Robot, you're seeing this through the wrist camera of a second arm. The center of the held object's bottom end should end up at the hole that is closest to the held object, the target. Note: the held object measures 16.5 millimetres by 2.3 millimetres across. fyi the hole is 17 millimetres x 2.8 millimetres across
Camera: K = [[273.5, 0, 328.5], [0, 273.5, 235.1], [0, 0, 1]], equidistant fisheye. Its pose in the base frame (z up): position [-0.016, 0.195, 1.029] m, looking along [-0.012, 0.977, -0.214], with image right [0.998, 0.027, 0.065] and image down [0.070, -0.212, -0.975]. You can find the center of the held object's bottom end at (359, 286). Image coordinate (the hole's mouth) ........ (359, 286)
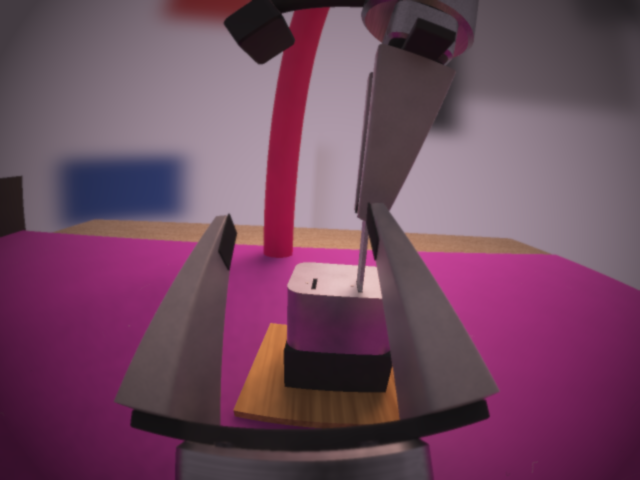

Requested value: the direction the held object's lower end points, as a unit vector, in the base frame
[0.00, 0.00, -1.00]

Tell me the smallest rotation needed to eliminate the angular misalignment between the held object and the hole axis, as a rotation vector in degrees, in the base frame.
[0, 0, 0]

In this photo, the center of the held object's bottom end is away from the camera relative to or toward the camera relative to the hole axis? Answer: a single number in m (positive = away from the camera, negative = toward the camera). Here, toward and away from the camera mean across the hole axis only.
0.0002
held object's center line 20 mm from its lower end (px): (362, 253)
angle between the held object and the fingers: 11 degrees
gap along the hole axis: 0.0002 m
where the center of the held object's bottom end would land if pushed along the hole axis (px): (359, 286)
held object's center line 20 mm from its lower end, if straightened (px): (362, 253)
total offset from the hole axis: 0.0002 m
